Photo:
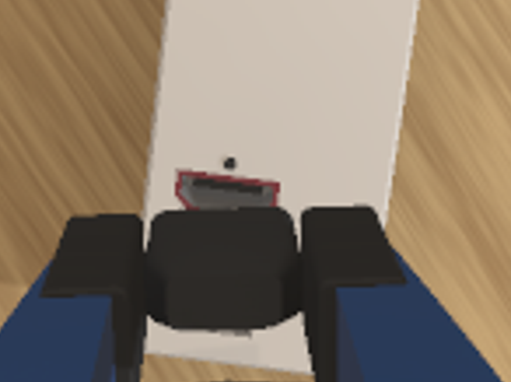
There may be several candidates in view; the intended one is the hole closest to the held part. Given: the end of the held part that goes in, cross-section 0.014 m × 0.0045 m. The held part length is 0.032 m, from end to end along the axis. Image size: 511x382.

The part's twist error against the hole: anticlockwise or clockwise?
The twist error is anticlockwise.
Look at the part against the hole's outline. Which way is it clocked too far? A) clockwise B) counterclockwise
B
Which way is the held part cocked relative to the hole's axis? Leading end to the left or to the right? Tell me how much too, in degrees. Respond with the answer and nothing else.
4 deg left
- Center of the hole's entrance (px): x=226, y=196
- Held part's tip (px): x=221, y=222
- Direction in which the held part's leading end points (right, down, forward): [-0.02, -0.20, 0.98]
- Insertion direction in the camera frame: [0.04, -0.19, 0.98]
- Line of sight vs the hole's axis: 15 deg
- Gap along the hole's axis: 14.6 mm
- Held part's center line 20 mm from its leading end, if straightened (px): x=213, y=266
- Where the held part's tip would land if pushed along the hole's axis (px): x=226, y=195
